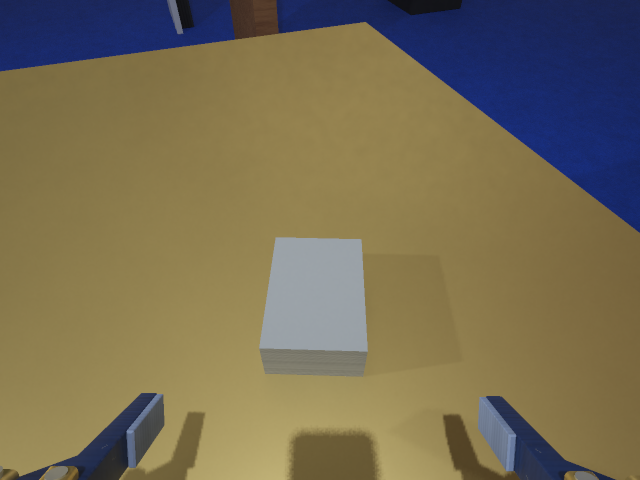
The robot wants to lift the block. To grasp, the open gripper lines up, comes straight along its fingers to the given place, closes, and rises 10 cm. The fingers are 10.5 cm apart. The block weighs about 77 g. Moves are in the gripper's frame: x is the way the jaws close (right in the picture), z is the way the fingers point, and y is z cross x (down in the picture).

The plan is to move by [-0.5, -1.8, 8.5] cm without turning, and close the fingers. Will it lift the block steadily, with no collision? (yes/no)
yes

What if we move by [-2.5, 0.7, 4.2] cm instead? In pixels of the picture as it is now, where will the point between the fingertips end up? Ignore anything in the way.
[265, 372]

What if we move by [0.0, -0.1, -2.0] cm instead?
[320, 444]
